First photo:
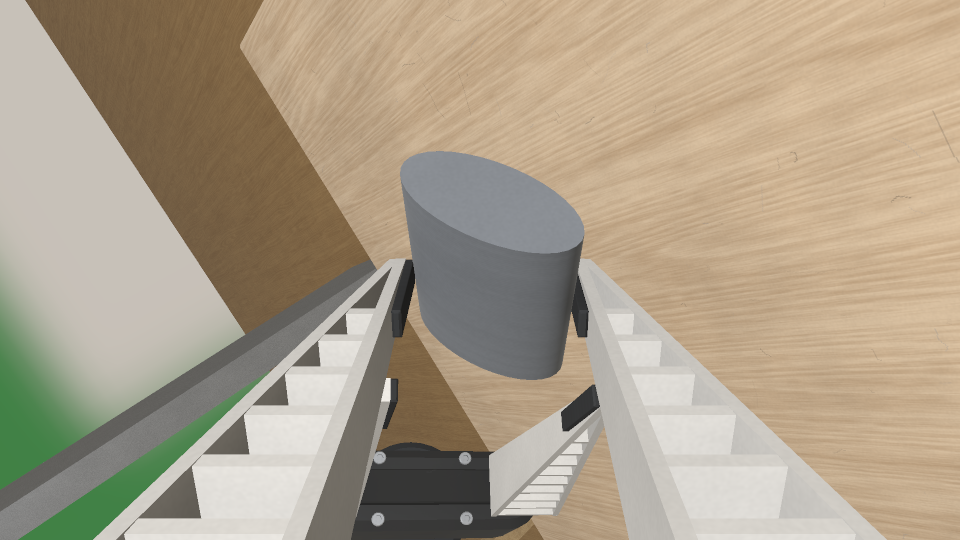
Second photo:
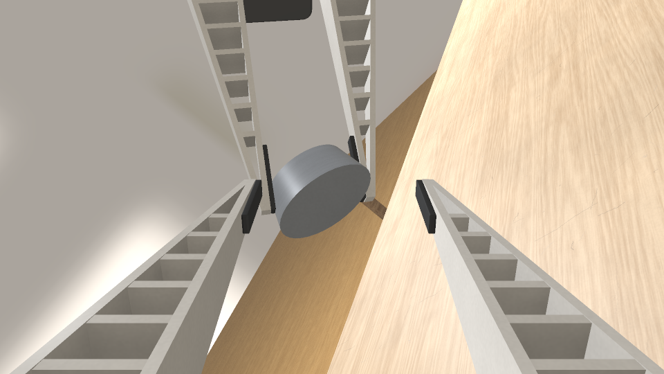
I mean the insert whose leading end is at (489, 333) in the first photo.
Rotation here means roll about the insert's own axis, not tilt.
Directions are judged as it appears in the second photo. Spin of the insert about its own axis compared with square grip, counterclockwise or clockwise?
Counterclockwise

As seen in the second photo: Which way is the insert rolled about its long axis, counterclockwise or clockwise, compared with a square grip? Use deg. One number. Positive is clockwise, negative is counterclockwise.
-30.1

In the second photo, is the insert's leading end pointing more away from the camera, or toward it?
Toward
